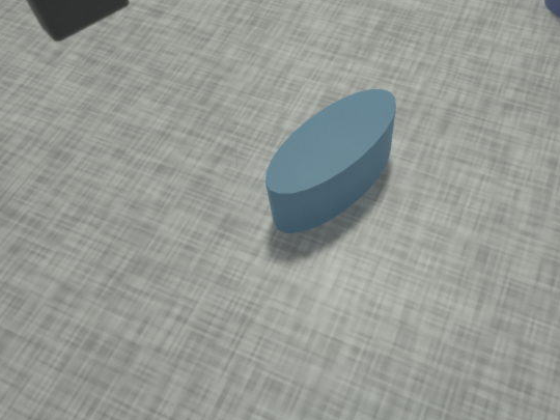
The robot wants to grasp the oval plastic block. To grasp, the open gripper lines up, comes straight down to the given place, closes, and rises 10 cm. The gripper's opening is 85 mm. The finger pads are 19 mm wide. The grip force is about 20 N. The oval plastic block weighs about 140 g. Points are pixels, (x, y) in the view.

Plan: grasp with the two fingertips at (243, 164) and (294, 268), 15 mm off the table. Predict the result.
It slips out as the fingers close.
